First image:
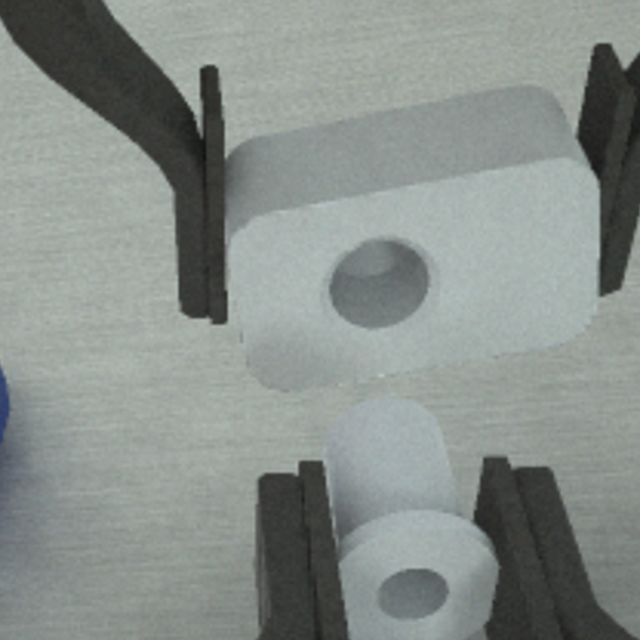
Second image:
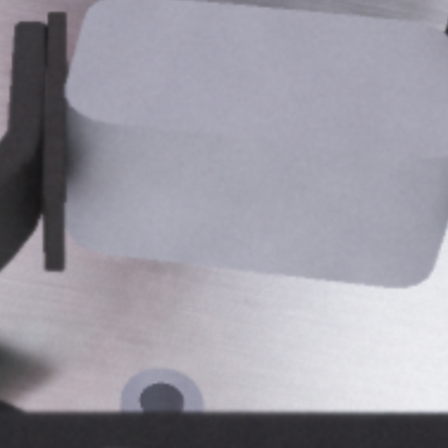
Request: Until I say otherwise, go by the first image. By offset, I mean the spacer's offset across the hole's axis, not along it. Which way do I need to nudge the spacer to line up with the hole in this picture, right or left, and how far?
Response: Right, 3.0 mm

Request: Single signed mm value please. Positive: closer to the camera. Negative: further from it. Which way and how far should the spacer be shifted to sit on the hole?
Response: -5.0

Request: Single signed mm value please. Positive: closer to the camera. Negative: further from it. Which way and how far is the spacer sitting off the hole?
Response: 5.0

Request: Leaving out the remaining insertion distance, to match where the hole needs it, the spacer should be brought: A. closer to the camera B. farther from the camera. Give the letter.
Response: B
